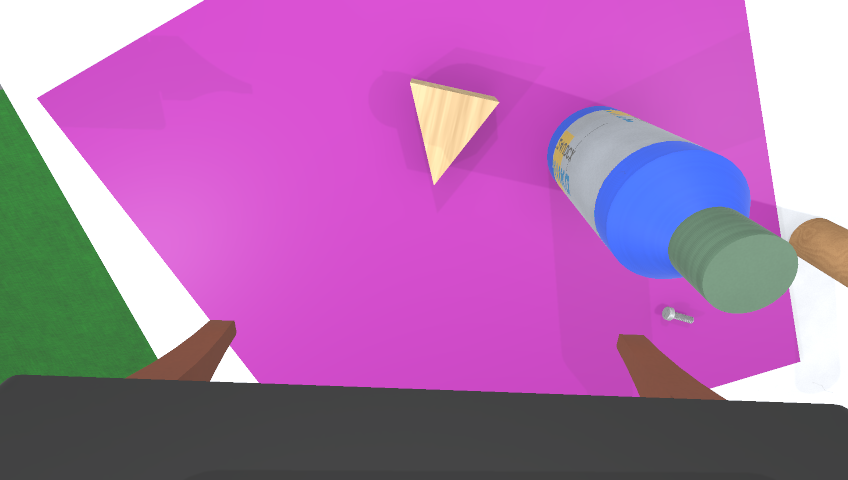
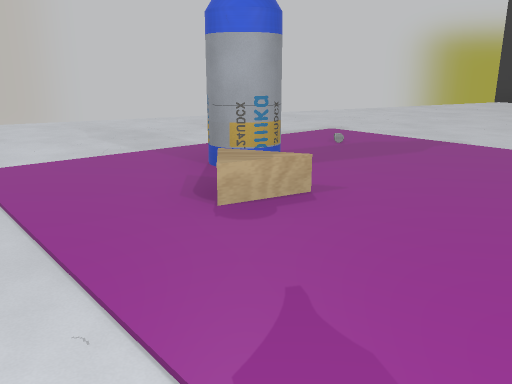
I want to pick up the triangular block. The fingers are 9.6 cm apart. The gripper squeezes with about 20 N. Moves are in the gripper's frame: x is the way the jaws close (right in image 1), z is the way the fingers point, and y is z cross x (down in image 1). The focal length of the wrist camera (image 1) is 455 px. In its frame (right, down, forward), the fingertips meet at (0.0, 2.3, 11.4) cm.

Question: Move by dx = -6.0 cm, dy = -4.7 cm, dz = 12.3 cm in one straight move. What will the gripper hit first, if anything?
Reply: Nothing
